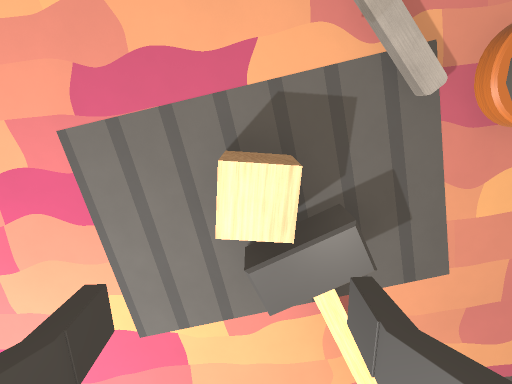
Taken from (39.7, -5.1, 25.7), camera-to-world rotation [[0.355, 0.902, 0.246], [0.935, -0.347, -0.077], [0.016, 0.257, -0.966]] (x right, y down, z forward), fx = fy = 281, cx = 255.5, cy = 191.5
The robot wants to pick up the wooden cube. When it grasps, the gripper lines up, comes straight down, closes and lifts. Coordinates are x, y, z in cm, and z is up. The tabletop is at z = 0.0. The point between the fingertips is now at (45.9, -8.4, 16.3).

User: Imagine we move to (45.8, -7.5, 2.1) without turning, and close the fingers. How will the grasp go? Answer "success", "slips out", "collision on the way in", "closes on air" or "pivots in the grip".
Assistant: success

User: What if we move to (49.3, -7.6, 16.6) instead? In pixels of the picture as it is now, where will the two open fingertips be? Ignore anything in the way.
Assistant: (166, 372) and (393, 365)

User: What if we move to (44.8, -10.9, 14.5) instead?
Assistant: (68, 279) and (275, 273)

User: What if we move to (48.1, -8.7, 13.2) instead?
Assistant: (155, 303) and (335, 298)

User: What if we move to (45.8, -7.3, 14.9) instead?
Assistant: (147, 276) and (361, 270)

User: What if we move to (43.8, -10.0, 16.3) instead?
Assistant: (45, 273) and (293, 266)

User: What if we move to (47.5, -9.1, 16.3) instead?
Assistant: (114, 343) and (343, 336)
